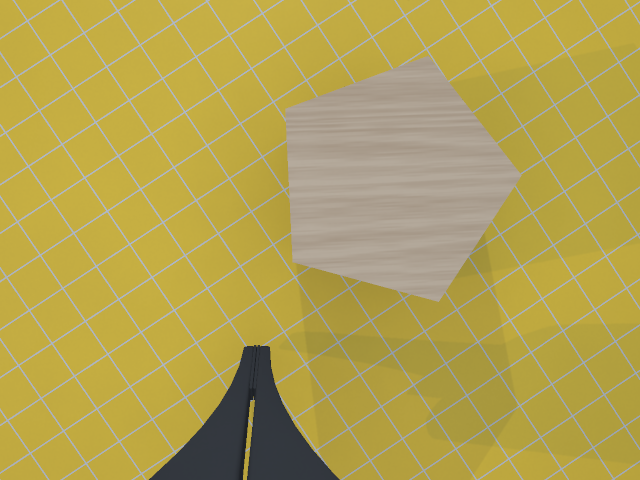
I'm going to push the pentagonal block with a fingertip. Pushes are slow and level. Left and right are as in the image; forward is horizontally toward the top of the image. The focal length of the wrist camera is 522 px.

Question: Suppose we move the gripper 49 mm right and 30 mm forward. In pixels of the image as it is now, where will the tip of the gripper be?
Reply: (431, 243)

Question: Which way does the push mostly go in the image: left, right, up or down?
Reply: right

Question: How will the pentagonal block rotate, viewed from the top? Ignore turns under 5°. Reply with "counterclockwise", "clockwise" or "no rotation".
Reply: counterclockwise
